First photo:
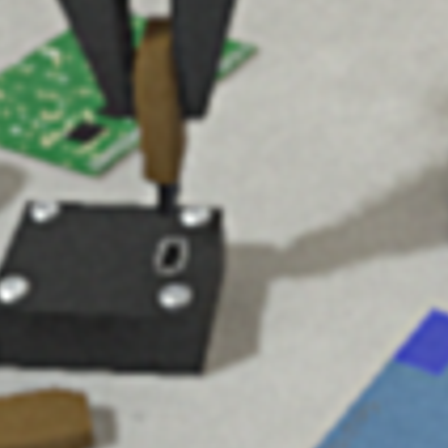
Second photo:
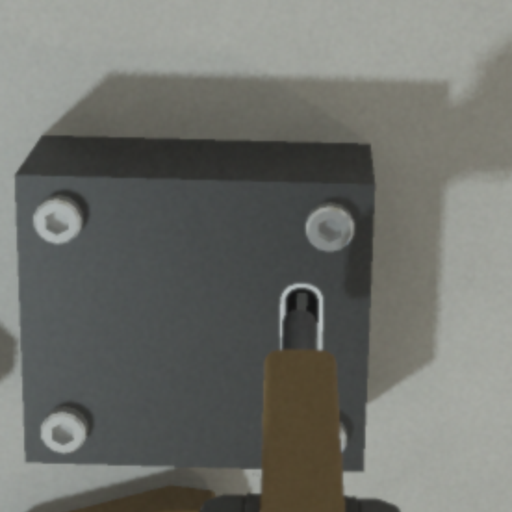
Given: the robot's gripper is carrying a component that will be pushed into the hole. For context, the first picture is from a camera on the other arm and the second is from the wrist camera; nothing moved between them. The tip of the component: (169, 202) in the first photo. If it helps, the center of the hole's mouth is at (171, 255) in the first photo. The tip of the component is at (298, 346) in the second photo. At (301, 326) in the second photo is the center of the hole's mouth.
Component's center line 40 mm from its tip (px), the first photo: (157, 41)
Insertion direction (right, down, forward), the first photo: [0.02, 0.82, 0.58]
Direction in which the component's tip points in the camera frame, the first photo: [0.00, 0.74, 0.68]
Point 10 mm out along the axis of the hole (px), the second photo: (299, 365)
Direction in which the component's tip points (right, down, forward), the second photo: [-0.01, -0.37, 0.93]
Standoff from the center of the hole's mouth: 11.4 mm
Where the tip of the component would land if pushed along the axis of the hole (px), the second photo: (299, 303)
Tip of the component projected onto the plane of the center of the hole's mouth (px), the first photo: (172, 247)
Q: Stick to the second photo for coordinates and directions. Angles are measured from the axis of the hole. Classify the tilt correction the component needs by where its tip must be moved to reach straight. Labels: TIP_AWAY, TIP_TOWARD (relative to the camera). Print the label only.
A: TIP_AWAY
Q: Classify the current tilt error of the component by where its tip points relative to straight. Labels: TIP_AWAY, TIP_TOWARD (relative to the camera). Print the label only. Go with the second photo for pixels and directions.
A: TIP_TOWARD
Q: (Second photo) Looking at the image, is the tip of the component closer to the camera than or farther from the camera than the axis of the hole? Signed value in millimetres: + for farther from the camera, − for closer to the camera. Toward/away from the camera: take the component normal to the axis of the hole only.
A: -3.2
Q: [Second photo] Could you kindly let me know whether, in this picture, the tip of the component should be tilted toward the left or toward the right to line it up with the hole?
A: The tip should be tilted toward the right.
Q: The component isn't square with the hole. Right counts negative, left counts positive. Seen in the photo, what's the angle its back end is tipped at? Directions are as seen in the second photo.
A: -2°
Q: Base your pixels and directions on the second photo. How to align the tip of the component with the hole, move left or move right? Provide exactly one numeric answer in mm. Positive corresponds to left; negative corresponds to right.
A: -0.3
